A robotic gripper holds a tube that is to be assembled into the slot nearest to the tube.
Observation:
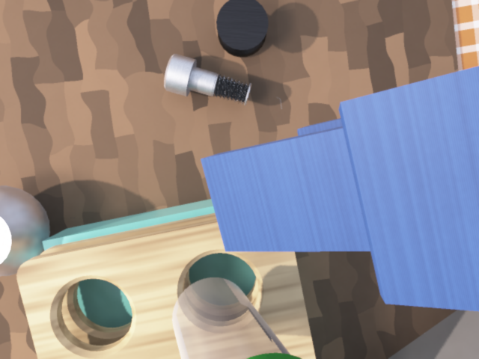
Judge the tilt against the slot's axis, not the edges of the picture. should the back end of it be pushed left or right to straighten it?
left
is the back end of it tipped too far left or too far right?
right
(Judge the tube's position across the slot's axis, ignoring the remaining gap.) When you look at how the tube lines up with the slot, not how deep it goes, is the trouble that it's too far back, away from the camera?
Yes
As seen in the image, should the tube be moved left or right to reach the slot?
Right
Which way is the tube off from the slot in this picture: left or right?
left
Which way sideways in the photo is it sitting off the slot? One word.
left
